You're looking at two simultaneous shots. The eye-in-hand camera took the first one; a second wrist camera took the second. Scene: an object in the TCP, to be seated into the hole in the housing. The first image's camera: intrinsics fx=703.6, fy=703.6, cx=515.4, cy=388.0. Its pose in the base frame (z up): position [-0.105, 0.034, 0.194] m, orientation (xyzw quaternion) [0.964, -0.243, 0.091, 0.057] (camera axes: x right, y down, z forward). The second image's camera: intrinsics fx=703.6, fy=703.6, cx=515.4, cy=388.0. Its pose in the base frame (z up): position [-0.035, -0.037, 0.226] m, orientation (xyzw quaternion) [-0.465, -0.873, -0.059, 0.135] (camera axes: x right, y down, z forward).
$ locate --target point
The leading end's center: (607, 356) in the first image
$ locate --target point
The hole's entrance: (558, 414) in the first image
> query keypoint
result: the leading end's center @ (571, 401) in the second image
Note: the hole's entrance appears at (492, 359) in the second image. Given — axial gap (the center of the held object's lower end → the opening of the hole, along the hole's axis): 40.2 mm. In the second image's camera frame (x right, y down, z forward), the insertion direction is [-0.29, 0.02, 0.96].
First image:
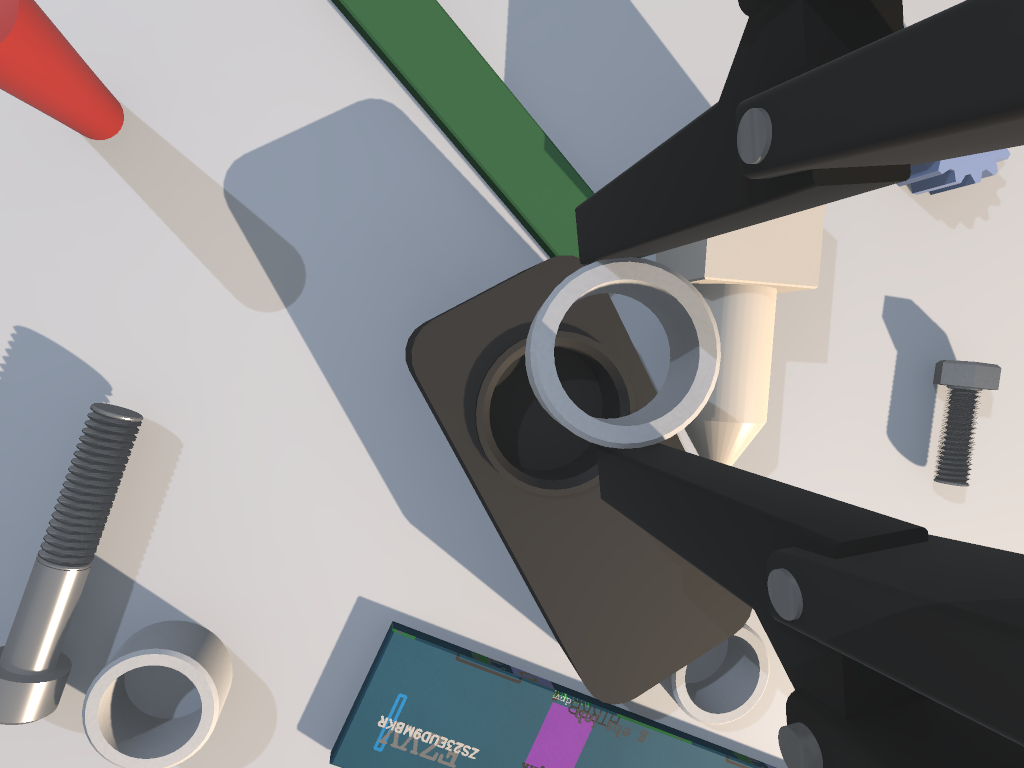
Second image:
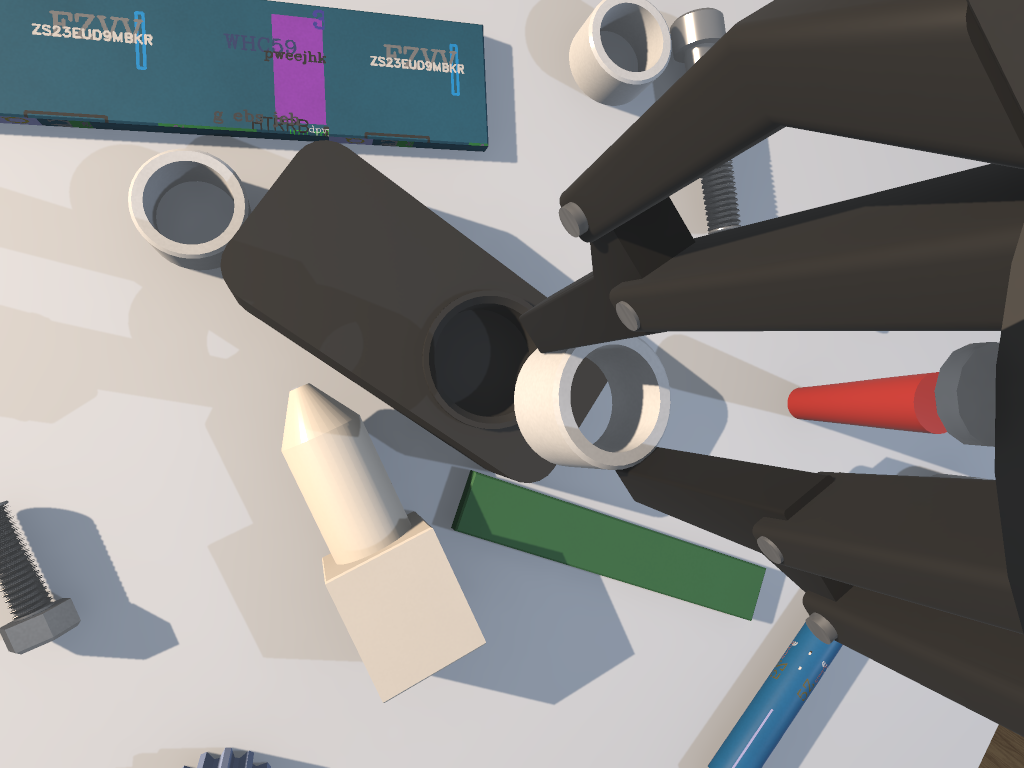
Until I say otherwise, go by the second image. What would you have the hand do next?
Swing the object's tail end 10 degrees closer to the camera, pivoting on its leading end. Move the object 13 mm up in the image and 7 mm closer to the camera. Then guide it straight in.
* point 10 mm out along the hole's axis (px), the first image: (569, 418)
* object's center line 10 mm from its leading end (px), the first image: (617, 354)
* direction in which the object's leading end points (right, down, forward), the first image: [-0.03, -0.02, 1.00]
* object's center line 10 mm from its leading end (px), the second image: (595, 400)
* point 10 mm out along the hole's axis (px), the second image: (502, 357)
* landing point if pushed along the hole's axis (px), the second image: (520, 402)
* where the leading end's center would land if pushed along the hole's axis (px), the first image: (552, 352)
